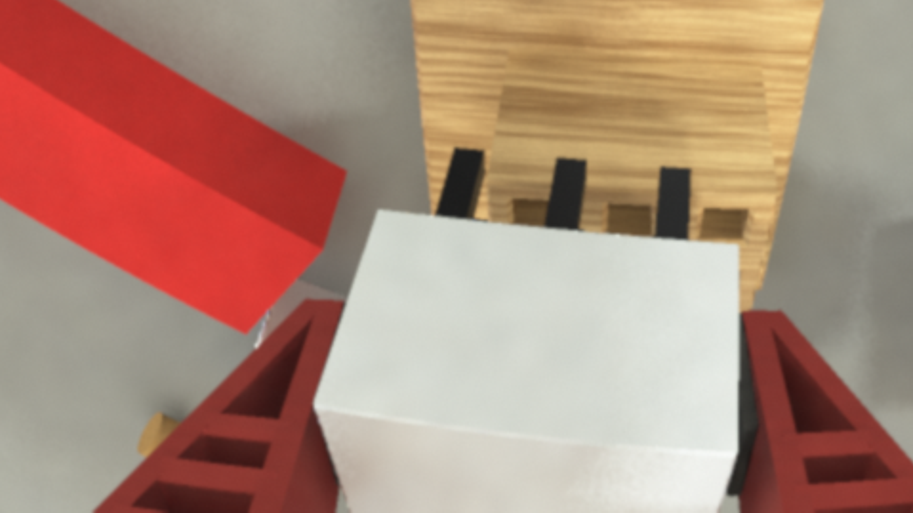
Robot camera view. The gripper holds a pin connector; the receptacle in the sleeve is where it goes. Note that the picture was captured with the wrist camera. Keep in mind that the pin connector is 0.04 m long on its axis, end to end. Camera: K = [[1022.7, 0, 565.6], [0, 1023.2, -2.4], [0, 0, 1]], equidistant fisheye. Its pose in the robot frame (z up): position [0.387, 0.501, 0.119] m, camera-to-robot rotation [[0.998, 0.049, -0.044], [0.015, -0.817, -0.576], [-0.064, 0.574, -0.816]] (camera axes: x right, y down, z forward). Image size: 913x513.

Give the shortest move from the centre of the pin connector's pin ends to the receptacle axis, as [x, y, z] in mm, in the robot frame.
[7.4, -12.4, 0.0]

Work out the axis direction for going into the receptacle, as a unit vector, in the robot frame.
[0.00, 0.00, -1.00]

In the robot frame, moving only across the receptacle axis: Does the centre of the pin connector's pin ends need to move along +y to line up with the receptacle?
No

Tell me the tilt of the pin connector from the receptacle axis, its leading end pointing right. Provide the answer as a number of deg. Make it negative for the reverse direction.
3

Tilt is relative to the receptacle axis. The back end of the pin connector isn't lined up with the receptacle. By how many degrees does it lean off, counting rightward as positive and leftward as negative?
-3°

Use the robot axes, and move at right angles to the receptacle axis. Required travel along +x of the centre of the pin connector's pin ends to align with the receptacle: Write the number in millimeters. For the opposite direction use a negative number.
7.4

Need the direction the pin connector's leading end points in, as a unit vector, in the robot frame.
[0.05, 0.00, -1.00]

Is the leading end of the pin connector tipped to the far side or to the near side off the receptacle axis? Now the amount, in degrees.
0°

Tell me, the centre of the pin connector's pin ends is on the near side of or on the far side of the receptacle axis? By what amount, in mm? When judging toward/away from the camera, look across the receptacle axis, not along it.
Near side, 12.4 mm

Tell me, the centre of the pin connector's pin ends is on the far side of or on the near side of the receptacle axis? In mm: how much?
Near side, 12.4 mm

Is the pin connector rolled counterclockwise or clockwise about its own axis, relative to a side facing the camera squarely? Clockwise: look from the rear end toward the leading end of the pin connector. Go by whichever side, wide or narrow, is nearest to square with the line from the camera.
Counterclockwise

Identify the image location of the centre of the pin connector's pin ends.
(570, 204)

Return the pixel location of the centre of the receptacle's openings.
(627, 254)

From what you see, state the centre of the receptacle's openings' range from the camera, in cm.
13.5 cm

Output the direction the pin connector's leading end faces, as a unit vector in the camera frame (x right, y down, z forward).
[0.12, -0.57, 0.81]

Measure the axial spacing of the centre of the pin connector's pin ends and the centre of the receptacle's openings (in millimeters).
3.2 mm

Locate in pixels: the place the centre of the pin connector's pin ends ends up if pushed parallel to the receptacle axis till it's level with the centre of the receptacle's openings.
(572, 185)

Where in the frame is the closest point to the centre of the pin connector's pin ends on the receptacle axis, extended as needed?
(626, 273)

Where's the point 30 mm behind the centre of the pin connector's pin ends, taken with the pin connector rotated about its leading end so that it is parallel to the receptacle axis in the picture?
(552, 417)
